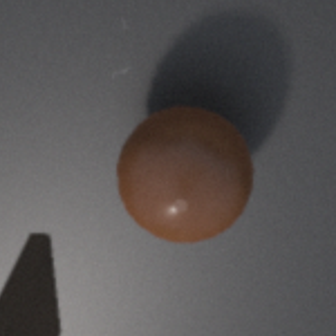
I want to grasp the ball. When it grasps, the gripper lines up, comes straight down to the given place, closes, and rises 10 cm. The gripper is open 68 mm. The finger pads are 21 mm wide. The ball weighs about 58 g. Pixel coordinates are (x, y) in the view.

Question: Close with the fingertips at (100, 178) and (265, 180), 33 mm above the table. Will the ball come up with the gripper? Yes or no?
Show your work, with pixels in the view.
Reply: Way in: clear.
The fingers overlap it by 24 mm from their tips.
Width at the pads: 54 mm
Once gripped, the pads press on it about 10° from head-on.
Weight: about 58 g
Center of mass: (185, 175), 1 mm horizontally from the middle of where it's gripped
The pads can hold that.
Answer: Yes
